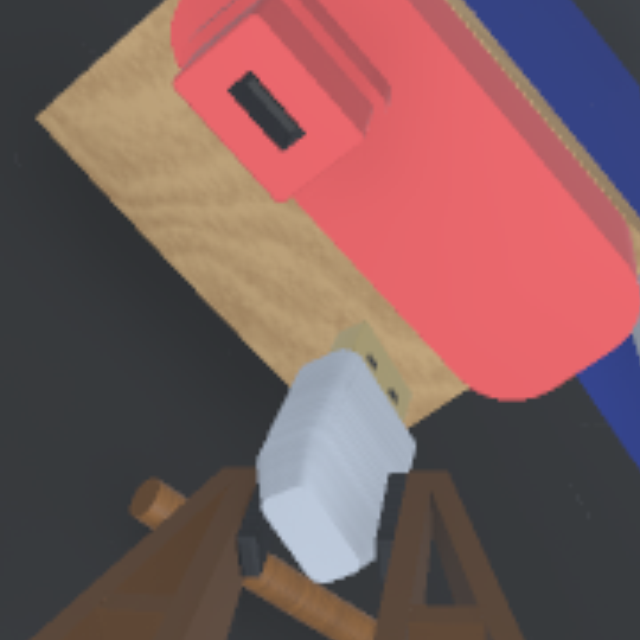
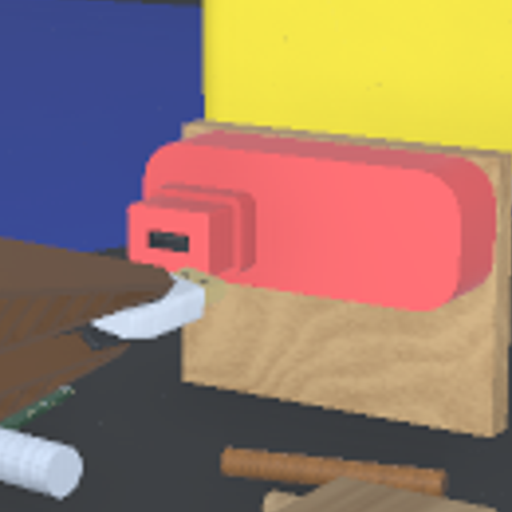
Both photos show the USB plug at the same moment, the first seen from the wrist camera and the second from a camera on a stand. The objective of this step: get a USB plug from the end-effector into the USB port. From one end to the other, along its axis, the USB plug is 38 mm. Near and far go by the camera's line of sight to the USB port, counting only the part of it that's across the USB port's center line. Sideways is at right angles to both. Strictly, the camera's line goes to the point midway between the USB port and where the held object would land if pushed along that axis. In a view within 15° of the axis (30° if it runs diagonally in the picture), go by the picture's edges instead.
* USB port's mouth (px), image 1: (266, 111)
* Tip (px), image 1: (375, 363)
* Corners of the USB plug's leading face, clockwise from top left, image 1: (337, 332), (366, 319), (413, 394), (383, 406)
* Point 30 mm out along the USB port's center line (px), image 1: (219, 196)
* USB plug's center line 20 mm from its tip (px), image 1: (344, 445)
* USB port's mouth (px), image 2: (167, 241)
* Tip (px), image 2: (206, 282)
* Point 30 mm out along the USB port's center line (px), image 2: (103, 265)
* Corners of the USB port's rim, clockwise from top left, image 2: (147, 229), (188, 235), (188, 253), (147, 247)
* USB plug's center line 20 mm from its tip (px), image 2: (157, 301)
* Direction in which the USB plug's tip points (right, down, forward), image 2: [0.67, -0.21, 0.71]
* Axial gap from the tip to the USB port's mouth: 30 mm
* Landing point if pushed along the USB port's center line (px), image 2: (268, 256)
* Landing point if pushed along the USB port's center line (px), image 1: (397, 260)
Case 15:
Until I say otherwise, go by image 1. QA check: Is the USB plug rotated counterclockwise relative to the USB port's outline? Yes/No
No
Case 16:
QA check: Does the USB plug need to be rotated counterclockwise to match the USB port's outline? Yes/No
Yes
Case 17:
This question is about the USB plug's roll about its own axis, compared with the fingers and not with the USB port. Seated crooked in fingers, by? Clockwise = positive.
-27°
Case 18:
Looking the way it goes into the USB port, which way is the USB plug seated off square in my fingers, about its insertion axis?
Counterclockwise
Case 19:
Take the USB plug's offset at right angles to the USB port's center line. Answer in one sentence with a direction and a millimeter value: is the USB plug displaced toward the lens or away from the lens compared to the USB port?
It is displaced 15 mm away from the lens.
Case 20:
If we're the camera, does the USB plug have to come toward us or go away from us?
toward us
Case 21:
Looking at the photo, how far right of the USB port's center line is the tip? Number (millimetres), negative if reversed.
26
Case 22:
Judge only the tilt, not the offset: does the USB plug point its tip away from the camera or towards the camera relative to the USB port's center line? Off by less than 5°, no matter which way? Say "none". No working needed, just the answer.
none
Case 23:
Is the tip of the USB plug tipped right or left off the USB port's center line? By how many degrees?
5° right
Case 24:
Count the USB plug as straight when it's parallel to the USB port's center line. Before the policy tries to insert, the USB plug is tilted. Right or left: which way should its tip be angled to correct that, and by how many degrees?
Left, 5 degrees
